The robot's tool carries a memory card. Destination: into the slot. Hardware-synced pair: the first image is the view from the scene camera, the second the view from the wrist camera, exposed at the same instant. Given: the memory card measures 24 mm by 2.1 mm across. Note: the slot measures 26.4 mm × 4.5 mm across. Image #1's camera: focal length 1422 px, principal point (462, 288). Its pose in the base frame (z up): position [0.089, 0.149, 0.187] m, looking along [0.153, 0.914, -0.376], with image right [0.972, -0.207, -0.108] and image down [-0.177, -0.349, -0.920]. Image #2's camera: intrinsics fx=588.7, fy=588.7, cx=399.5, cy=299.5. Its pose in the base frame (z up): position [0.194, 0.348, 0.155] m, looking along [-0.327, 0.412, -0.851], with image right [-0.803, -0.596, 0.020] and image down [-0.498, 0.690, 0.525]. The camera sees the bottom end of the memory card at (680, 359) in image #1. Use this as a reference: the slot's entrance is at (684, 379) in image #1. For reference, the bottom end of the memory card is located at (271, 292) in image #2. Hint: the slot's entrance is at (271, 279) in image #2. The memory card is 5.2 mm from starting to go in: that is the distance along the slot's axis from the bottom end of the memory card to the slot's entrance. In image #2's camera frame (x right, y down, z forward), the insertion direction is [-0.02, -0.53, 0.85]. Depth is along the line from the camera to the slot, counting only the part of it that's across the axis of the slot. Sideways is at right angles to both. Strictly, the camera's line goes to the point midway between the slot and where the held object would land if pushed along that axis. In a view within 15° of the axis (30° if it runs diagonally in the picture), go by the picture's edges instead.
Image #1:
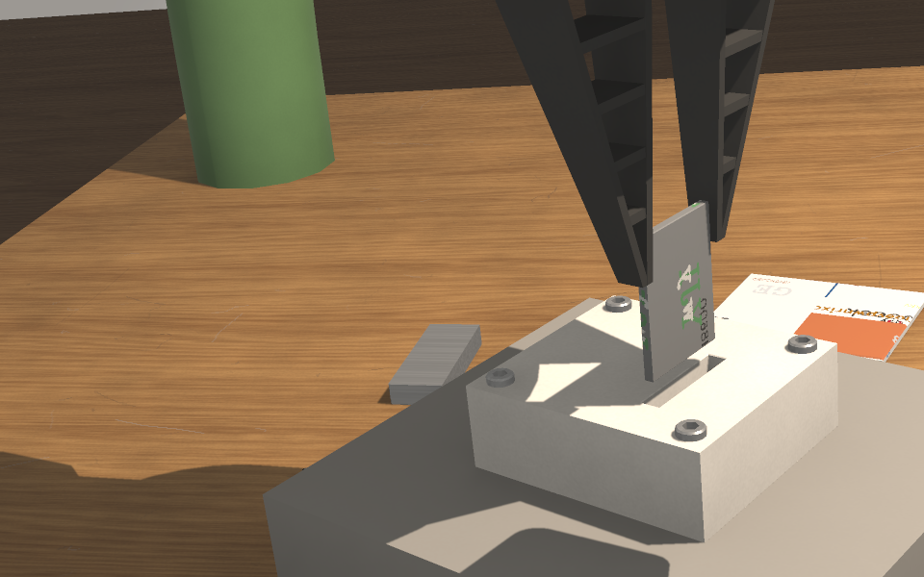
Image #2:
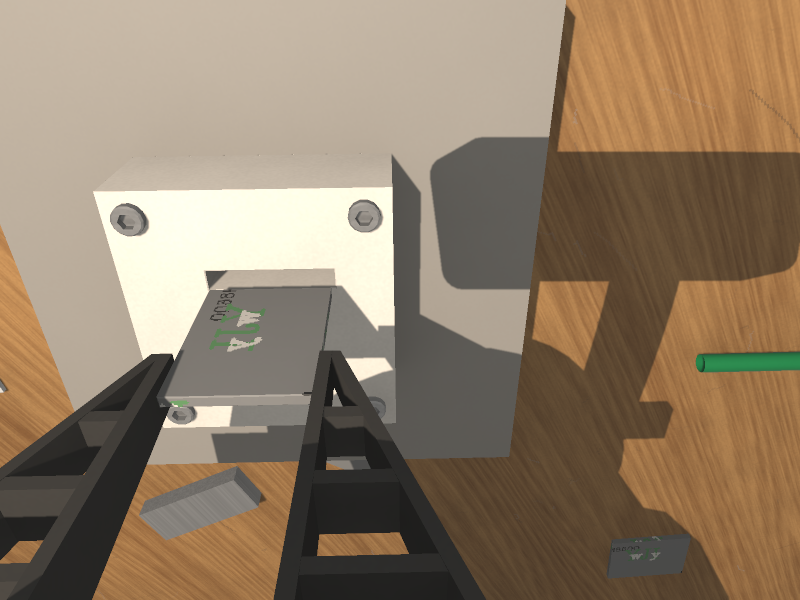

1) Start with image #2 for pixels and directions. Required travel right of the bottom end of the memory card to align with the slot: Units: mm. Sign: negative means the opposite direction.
-0.8
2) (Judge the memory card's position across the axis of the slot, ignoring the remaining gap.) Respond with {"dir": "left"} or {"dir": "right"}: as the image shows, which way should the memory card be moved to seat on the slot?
{"dir": "left"}
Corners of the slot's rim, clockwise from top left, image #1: (641, 402), (708, 354), (726, 358), (659, 407)
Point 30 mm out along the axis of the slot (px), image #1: (677, 249)
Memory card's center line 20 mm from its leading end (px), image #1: (675, 272)
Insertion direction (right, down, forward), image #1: [0.11, 0.92, 0.38]
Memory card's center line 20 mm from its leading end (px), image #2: (251, 353)
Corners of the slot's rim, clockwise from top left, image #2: (204, 271), (334, 269), (335, 288), (208, 290)
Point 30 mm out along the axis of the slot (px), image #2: (240, 371)
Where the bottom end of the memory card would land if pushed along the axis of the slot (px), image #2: (275, 280)
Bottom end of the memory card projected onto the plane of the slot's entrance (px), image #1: (682, 381)
